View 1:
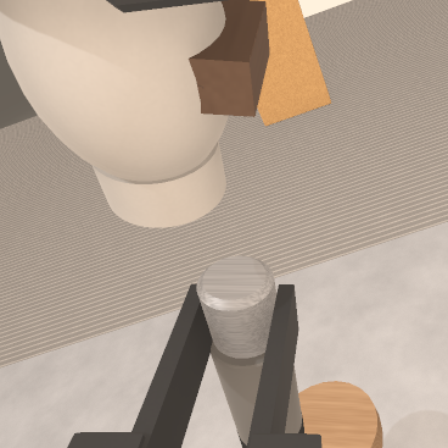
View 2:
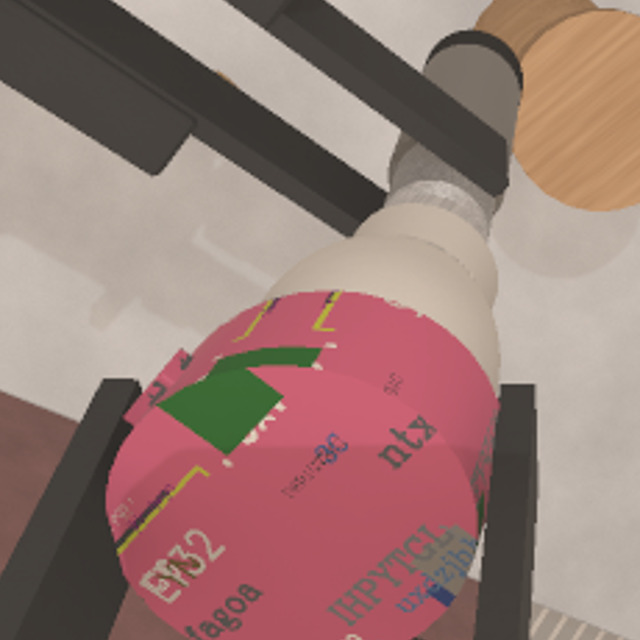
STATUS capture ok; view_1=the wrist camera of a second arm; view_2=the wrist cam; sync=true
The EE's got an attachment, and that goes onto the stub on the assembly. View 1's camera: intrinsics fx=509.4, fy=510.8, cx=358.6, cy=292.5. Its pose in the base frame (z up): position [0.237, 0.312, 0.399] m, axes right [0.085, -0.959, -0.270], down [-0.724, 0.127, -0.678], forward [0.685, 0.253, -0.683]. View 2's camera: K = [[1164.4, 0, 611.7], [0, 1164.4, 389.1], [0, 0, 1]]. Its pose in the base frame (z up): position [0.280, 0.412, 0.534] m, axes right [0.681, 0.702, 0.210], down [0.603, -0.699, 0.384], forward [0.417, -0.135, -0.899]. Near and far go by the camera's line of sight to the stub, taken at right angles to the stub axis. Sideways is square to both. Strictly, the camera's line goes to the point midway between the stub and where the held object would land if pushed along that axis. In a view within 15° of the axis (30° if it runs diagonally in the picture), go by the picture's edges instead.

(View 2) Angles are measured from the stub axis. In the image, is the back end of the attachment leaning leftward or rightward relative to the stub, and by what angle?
Leftward, 6.5°

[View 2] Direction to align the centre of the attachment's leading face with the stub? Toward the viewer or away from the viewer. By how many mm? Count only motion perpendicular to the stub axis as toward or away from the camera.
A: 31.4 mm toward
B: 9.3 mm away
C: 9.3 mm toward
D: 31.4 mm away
B
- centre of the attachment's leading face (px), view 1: x=168, y=188
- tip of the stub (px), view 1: x=234, y=277
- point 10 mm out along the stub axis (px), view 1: x=227, y=249
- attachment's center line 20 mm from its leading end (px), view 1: x=143, y=105
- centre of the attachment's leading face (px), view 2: x=423, y=273
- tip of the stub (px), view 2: x=433, y=235
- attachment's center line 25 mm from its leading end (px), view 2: x=382, y=351
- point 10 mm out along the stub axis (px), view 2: x=426, y=260
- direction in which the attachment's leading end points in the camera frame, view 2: [0.10, -0.54, 0.84]
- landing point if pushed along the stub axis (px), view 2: x=444, y=192
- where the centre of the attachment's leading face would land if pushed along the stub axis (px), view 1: x=199, y=287
